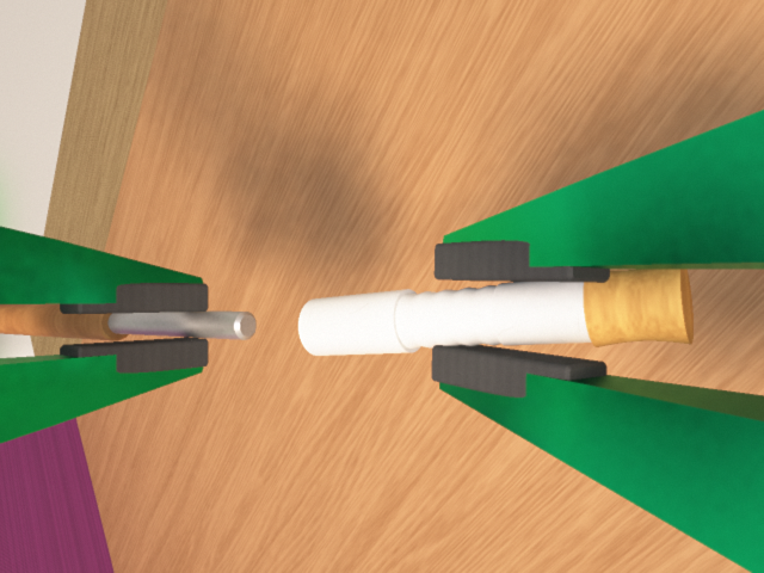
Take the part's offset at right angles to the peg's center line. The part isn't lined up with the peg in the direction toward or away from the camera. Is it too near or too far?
Too far

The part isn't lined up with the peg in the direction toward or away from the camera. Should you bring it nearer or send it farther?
Nearer

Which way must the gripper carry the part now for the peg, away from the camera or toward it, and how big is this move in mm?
Toward the camera, 4 mm.

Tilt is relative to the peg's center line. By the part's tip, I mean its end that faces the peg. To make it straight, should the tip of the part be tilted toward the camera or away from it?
The tip should be tilted 2° away from the camera.

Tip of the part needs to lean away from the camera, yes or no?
Yes

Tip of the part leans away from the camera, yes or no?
No

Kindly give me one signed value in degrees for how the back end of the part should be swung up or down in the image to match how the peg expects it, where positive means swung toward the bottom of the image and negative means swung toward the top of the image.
+4°
